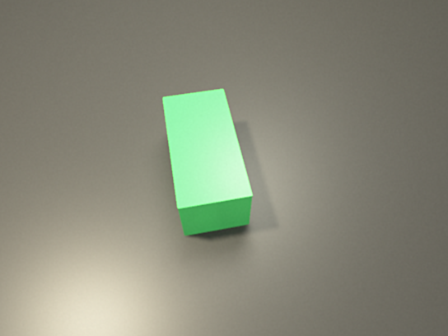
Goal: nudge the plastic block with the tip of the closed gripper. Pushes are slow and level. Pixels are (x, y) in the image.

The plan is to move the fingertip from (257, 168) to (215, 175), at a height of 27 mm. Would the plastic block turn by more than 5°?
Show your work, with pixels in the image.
In the image, it goes mostly left.
The center of mass is at (204, 158).
The push's line passes below the center of mass.
Pushing left, below the center of mass, turns it clockwise.
Answer: Yes
